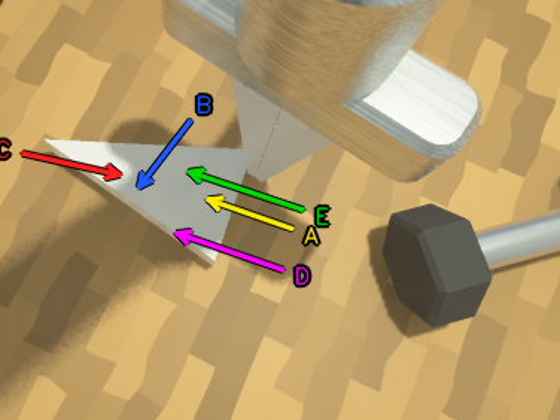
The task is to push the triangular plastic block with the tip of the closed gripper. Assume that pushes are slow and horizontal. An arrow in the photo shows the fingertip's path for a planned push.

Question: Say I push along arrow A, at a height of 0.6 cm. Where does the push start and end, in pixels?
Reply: From (291, 228) to (208, 199)

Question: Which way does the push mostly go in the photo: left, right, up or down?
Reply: left

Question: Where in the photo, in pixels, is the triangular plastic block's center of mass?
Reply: (170, 186)

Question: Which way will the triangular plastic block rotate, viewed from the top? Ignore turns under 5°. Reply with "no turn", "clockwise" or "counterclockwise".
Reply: no turn
